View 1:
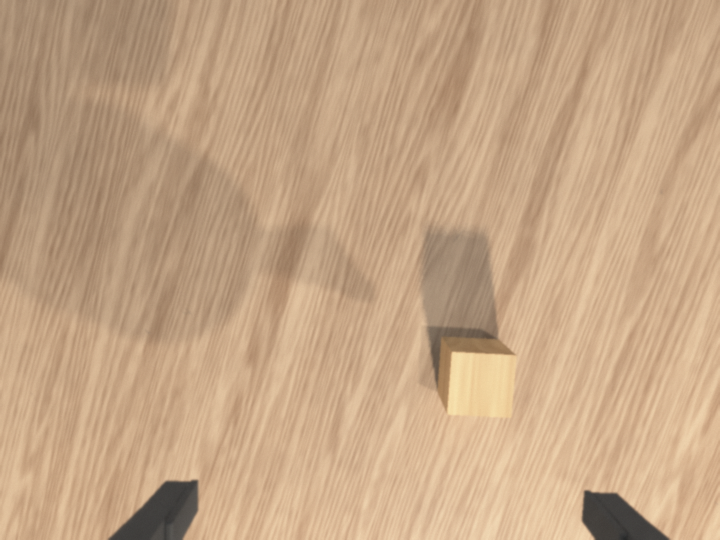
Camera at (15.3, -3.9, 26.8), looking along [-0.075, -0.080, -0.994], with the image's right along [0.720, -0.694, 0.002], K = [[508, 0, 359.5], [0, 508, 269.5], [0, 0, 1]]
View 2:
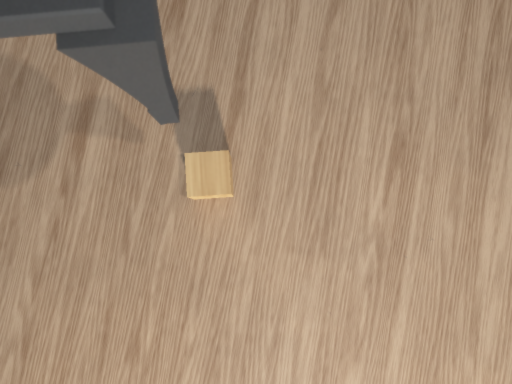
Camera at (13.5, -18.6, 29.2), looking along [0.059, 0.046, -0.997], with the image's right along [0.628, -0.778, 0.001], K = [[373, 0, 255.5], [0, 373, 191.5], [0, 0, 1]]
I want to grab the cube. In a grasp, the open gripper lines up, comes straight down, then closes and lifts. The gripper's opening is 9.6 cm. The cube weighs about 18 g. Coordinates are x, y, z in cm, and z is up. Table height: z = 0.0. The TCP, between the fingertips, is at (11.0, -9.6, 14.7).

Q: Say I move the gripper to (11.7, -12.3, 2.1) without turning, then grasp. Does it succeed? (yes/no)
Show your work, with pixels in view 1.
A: Open fingertips: (328, 382) and (519, 388)
Their height above the table: 2.1 cm
Way in: clear.
The fingers overlap it by 1.0 cm from their tips.
Width at the pads: 3.1 cm
Once gripped, the pads press on it head-on.
Weight: about 18 g
Center of mass: (474, 375), 0.4 cm horizontally from the middle of where it's gripped
The pads can hold that.
Answer: yes

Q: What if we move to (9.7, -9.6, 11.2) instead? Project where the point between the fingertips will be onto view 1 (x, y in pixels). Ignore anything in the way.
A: (355, 463)

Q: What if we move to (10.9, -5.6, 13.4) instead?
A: (283, 373)

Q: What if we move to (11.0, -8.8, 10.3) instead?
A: (365, 409)

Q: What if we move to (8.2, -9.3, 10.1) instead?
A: (317, 470)
